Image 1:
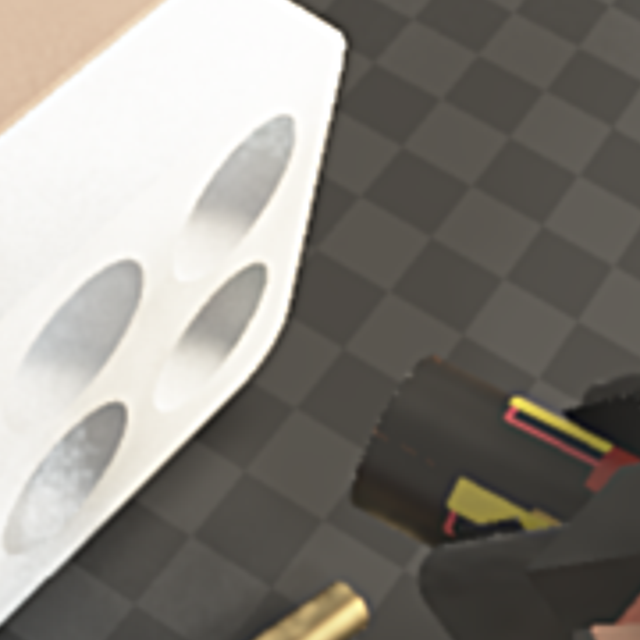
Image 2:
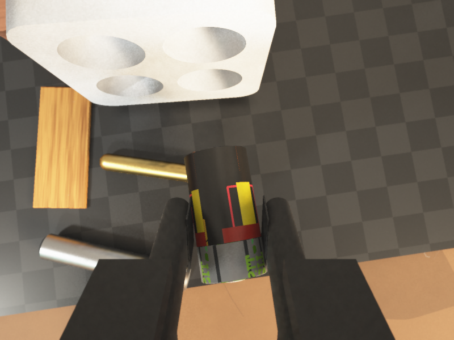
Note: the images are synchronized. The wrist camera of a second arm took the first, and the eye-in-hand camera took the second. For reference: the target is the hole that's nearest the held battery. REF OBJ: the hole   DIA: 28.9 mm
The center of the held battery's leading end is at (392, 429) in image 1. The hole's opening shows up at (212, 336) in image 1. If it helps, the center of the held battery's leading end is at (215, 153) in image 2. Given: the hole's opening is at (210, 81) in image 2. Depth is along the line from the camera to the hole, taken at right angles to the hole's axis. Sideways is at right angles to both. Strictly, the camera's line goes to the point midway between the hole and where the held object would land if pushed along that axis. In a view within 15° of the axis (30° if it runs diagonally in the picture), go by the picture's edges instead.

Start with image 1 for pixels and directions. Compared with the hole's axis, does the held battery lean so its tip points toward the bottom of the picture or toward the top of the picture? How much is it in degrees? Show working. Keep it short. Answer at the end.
Tip at (392, 429)
20 mm back along its center line: (508, 490)
If it were straight, that would be at (500, 503)
The difference has a component of 15.3 px toward the top of the picture
At about 6.74 px/mm, that's 15.3 / 6.74 = 2.3 mm
Its back end leans asin(2.3 / 20) = 7° that way, so its tip points toward the bottom of the picture
=> Down, 7°
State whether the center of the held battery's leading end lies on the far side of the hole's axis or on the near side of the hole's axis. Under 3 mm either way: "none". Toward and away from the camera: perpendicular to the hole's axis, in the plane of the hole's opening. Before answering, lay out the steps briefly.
Image 1: tip at (392, 429), hole at (212, 336)
Image 2: tip at (215, 153), hole at (210, 81)
Let g be the gap along the axis, d the offset away from image 1's camera, and s the offset downward in image 1
s ≈ -4.2 mm
In image 1 it looks 30.4 mm out along the axis: 0.96 g + 0.29 d = 30.4
In image 2 it looks 0.0 mm across the axis (right is positive): 0.55 d - 0.84 s = 0.0
Solving: g = 33.6 mm, d = -6.4 mm
=> Near side
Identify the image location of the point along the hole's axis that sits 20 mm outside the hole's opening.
(312, 407)
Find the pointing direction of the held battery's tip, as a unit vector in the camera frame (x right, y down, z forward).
[-0.83, -0.40, 0.39]
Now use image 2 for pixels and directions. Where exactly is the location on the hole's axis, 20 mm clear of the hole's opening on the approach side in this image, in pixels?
(213, 125)
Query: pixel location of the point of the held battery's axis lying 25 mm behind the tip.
(224, 213)
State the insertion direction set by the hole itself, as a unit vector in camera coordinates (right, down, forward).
[-0.07, -0.99, 0.09]
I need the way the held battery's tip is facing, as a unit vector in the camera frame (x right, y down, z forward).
[-0.16, -0.97, 0.17]
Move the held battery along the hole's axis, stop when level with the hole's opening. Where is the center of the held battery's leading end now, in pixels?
(209, 74)
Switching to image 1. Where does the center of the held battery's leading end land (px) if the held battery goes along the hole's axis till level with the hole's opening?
(218, 308)
